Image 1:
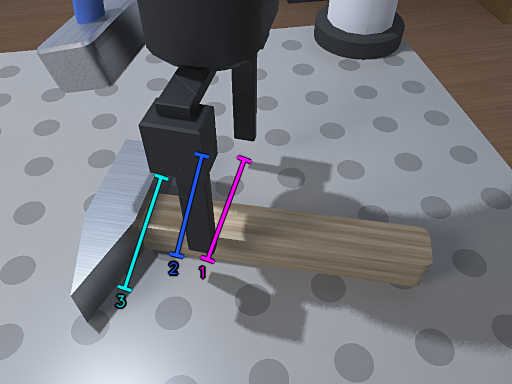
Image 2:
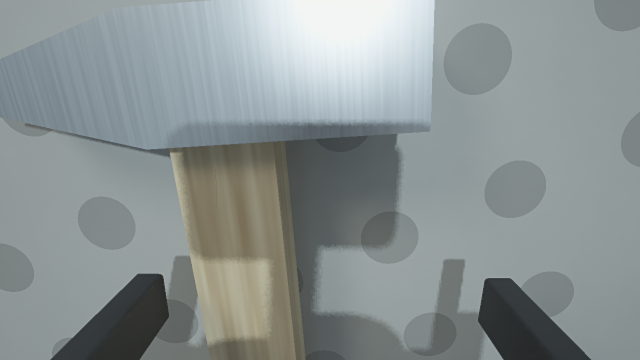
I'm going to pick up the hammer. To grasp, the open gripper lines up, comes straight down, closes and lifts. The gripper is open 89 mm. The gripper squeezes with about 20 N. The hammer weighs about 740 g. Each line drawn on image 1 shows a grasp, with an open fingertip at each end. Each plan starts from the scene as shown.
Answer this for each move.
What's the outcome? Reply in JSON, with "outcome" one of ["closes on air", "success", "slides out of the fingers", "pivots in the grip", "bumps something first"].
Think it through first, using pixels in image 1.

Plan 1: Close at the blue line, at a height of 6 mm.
Open fingertips: (176, 255) and (201, 155)
Way in: clear.
The fingers overlap it by 17 mm from their tips.
Width at the pads: 31 mm
Once gripped, the pads press on it about 15° from head-on.
Weight: about 740 g
Center of mass: (140, 211), 28 mm horizontally from the middle of where it's gripped
That's more twist than the pads can resist.
Answer: {"outcome": "pivots in the grip"}

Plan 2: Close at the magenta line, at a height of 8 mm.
Open fingertips: (207, 259) and (244, 159)
Way in: clear.
The fingers overlap it by 14 mm from their tips.
Width at the pads: 33 mm
Once gripped, the pads press on it about 20° from head-on.
Weight: about 740 g
Center of mass: (140, 211), 51 mm horizontally from the middle of where it's gripped
That's more twist than the pads can resist.
Answer: {"outcome": "pivots in the grip"}
